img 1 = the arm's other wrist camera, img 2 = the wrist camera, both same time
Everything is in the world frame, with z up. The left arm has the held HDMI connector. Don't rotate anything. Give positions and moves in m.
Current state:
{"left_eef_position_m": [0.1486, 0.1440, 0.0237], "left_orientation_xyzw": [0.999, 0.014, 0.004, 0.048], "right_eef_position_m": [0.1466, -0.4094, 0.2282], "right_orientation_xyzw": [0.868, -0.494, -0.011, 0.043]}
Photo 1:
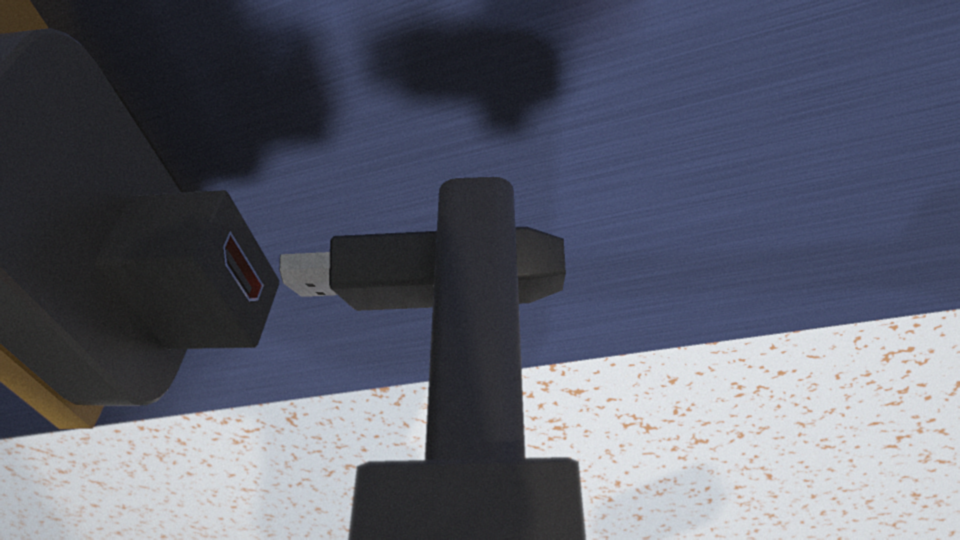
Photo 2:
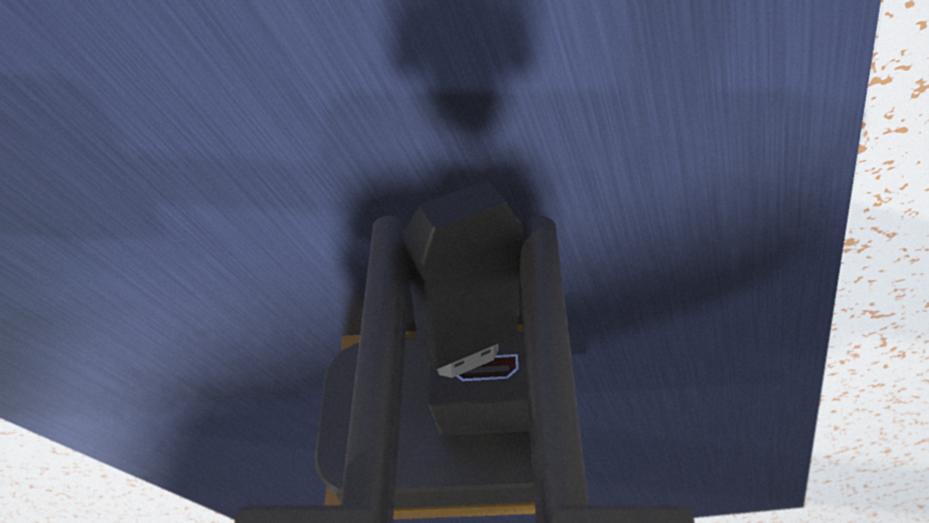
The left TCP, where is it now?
[0.1486, 0.1440, 0.0237]
